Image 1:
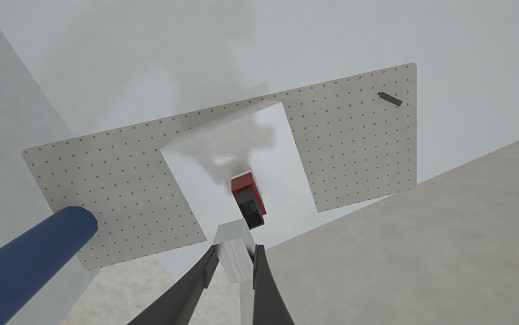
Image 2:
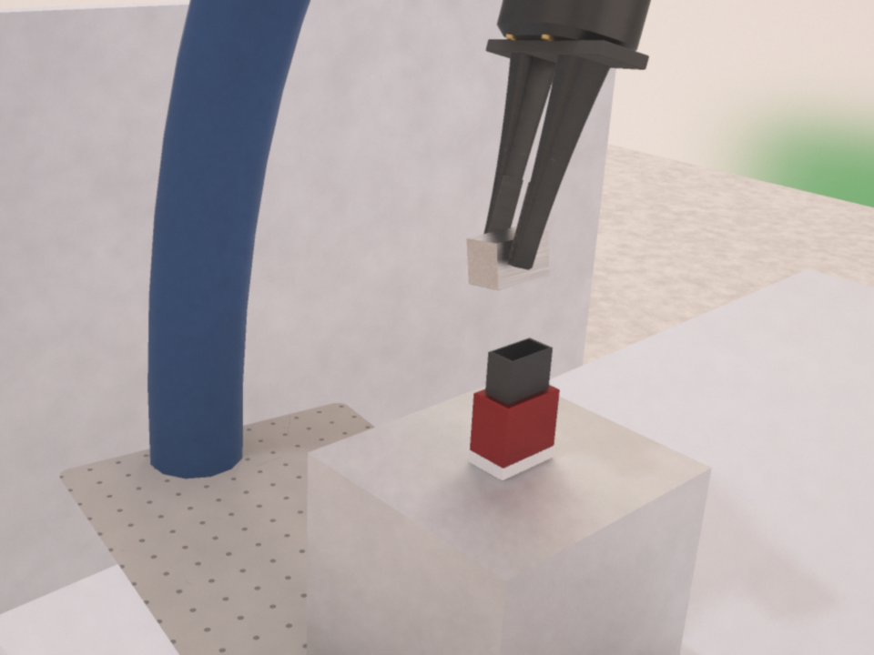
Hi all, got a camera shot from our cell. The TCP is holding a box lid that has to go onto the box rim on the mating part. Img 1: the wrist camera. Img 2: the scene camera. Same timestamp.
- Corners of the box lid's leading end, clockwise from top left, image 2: (468, 284), (519, 270), (549, 276), (498, 290)
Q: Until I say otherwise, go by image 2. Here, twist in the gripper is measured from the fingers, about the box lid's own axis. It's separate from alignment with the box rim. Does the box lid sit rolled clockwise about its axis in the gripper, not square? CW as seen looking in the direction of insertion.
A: No
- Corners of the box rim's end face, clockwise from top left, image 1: (237, 203), (253, 197), (264, 224), (249, 230)
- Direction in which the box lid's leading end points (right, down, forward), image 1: [0.02, -0.33, 0.94]
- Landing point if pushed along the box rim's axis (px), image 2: (504, 341)
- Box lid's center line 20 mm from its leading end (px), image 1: (236, 260)
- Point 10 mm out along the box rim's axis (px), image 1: (252, 220)
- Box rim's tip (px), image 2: (520, 349)
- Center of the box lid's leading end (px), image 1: (239, 239)
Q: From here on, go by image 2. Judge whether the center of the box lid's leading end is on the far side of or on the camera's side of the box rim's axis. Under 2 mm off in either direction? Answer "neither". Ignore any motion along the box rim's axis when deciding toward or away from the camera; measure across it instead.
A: Far side
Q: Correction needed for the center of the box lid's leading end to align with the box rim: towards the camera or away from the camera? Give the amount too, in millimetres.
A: Towards, 8.1 mm
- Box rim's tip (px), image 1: (251, 214)
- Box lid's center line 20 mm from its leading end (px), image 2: (507, 237)
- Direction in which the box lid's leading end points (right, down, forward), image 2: [0.05, 0.96, 0.29]
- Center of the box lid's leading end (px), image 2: (509, 280)
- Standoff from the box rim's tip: 30.4 mm
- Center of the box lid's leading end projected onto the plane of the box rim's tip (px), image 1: (238, 218)
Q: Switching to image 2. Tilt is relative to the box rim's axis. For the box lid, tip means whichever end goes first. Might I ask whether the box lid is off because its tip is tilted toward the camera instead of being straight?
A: Yes
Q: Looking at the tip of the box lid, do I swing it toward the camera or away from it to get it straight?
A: Away
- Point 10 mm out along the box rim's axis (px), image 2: (522, 329)
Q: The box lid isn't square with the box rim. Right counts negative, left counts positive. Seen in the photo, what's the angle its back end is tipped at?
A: 6.5°
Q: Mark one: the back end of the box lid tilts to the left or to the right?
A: left
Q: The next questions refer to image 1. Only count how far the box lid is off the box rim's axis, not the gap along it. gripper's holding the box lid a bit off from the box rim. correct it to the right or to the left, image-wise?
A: to the right
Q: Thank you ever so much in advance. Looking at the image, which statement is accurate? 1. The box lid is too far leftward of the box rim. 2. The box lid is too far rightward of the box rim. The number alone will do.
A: 1
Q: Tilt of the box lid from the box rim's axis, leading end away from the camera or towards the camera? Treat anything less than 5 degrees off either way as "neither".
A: neither
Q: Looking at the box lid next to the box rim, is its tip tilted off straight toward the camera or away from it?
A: Its tip is tilted off toward the camera.
